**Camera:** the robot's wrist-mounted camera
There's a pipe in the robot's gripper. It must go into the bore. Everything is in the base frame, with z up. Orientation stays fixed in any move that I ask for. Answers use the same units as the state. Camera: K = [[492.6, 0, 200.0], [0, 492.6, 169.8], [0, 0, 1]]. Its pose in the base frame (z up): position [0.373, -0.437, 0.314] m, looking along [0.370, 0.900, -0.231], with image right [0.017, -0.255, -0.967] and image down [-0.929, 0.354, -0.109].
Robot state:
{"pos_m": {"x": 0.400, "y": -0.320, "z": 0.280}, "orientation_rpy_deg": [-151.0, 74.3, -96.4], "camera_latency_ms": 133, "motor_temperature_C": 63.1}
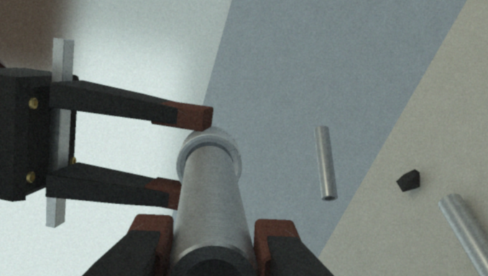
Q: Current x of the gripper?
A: 0.400

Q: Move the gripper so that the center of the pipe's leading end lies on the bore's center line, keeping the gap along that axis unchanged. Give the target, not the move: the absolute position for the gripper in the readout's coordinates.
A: {"x": 0.398, "y": -0.319, "z": 0.280}

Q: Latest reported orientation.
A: [-151.0, 74.3, -96.4]

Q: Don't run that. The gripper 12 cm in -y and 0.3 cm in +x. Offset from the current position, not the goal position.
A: {"x": 0.003, "y": -0.120, "z": 0.000}
